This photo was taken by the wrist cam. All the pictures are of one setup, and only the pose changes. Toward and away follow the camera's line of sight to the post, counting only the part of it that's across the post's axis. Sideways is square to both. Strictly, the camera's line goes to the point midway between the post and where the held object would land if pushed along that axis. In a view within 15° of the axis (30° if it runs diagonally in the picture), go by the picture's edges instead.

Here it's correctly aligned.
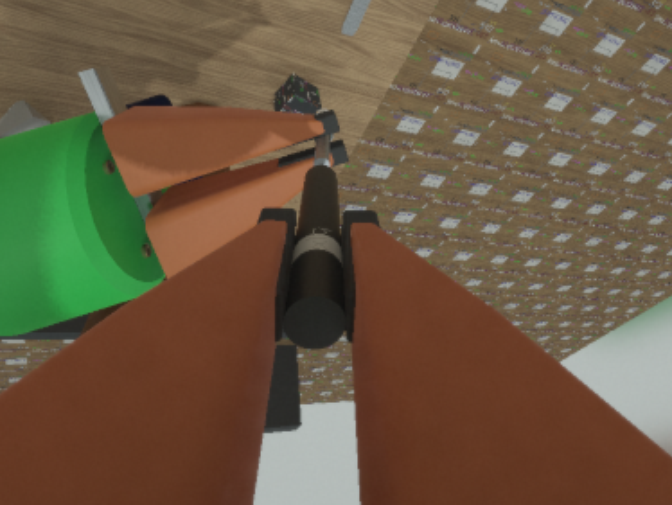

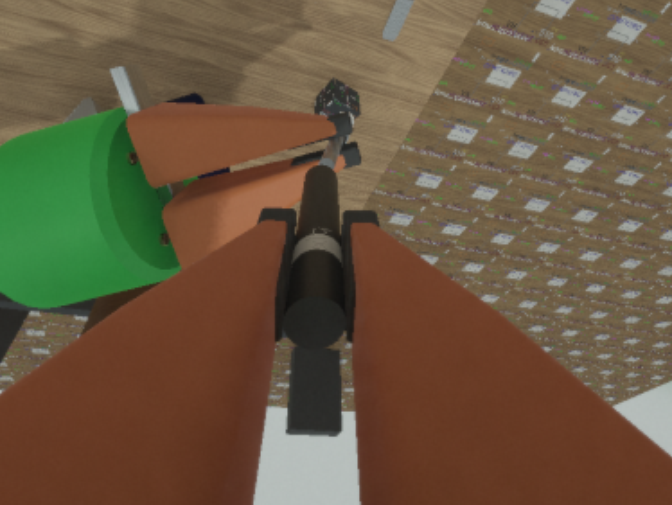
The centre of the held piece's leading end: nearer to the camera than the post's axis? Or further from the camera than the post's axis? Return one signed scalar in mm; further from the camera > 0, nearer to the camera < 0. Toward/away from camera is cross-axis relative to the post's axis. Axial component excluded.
+0.1

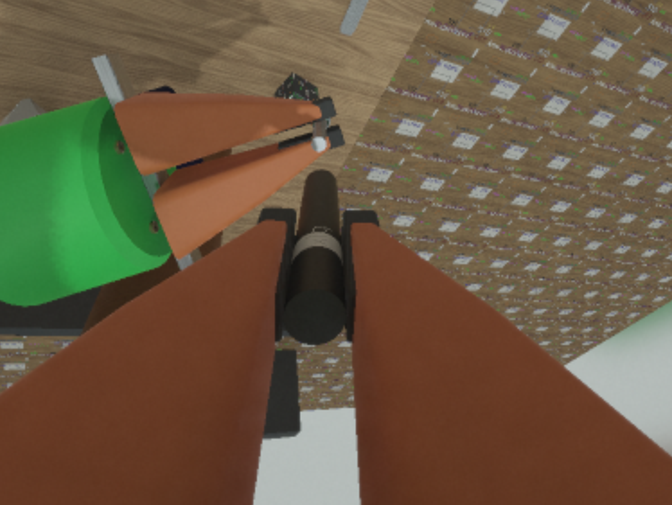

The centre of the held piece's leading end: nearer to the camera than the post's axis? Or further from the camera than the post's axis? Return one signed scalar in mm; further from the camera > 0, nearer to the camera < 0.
+5.7

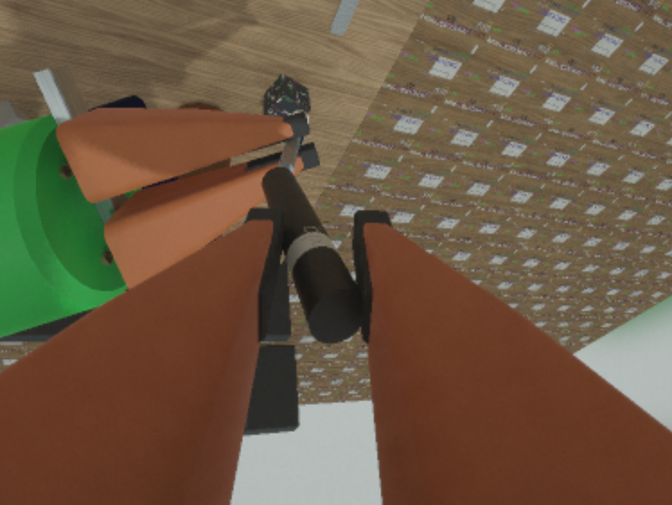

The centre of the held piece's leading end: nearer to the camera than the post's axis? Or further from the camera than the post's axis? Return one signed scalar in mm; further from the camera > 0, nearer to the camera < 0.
+0.8

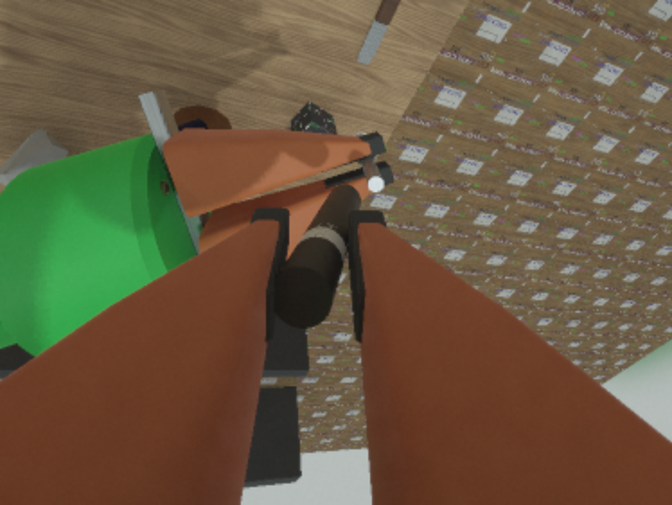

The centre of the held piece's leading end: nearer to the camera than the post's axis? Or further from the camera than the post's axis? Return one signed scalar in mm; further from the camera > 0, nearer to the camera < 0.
-2.7

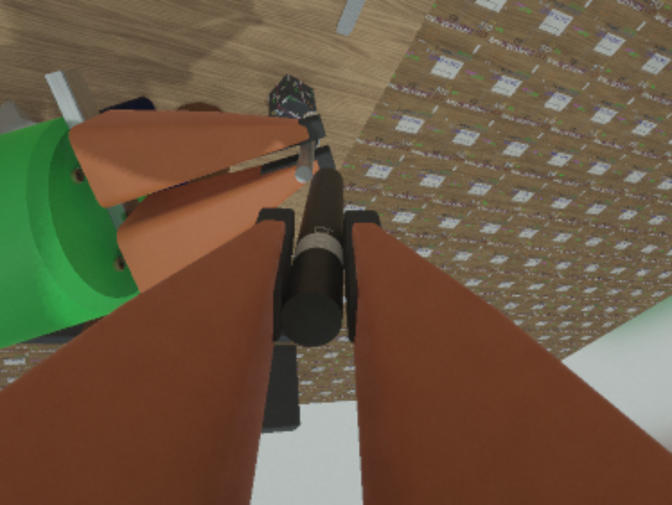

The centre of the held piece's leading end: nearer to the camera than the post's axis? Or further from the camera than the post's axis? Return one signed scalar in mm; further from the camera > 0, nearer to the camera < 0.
+0.6

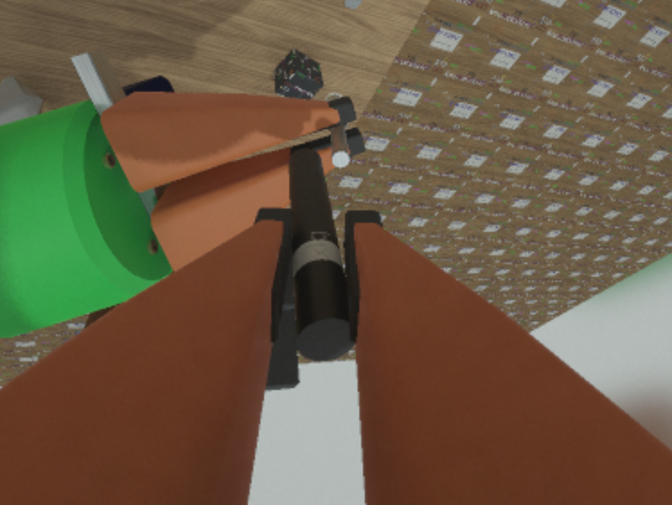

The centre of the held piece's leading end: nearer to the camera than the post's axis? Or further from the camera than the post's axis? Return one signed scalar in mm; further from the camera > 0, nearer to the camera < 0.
-0.6

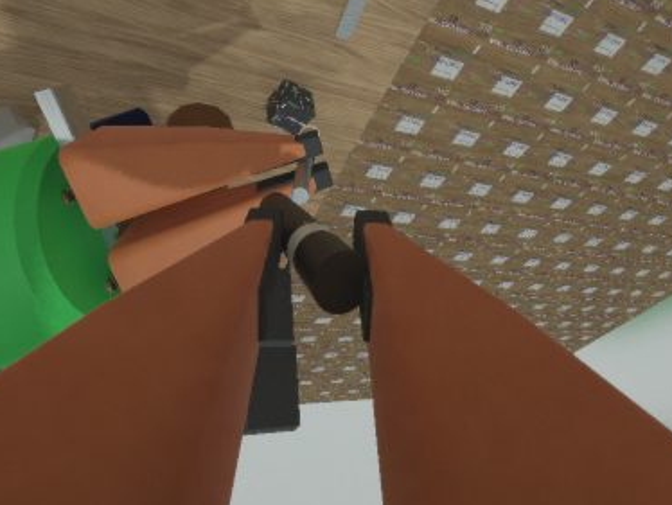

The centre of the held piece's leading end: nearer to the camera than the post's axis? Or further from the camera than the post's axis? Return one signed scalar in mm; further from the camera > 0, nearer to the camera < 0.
+4.5
